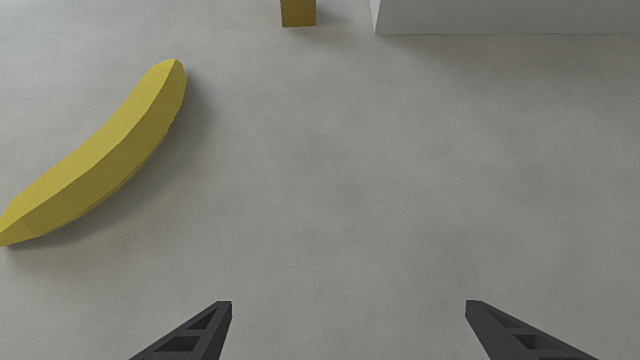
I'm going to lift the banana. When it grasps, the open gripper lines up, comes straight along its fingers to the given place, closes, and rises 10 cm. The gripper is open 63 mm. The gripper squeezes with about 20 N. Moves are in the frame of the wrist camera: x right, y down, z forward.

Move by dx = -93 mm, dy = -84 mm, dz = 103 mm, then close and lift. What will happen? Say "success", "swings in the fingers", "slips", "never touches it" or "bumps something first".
success
